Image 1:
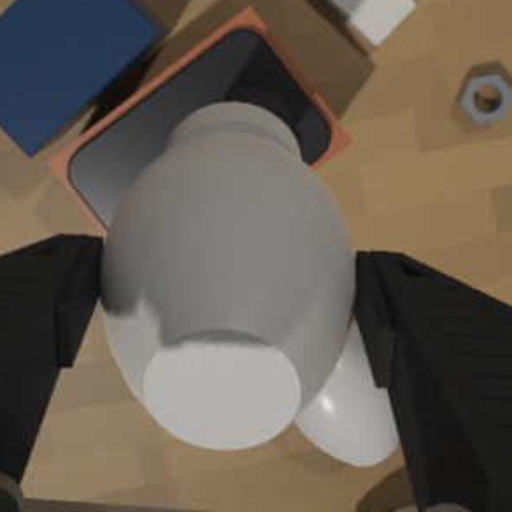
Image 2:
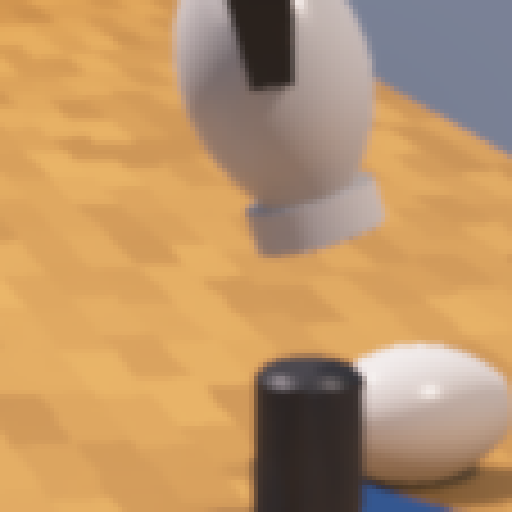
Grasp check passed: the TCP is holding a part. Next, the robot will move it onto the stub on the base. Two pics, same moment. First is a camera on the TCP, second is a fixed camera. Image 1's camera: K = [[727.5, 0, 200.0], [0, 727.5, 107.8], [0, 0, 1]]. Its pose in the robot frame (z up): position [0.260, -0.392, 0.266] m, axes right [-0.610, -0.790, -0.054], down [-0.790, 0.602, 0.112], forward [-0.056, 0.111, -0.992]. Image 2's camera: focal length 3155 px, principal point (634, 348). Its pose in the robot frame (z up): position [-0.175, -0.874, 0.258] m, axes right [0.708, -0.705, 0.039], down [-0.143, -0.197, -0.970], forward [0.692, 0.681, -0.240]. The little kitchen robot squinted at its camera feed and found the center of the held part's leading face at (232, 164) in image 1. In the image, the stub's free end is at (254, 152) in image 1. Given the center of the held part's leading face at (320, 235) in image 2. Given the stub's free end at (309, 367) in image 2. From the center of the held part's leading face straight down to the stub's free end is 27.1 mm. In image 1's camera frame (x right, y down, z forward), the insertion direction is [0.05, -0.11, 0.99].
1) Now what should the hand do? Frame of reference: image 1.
Swing the part's back end 17 degrees up in the image, pivoting on its leading end. Move the part 5 mm right and 2 mm down in the image. Then slide it straight on.
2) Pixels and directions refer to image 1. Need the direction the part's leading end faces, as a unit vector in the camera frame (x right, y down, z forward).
[0.06, -0.39, 0.92]
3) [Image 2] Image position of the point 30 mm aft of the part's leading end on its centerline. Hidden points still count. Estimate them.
(281, 98)
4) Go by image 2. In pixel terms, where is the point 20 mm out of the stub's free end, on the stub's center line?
(311, 274)
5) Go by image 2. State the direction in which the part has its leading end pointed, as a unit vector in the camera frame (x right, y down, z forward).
[0.25, 0.93, 0.26]
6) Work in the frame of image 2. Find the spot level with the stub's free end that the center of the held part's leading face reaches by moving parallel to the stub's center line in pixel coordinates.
(318, 361)
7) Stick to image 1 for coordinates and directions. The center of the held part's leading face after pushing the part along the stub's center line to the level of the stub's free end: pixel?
(233, 143)
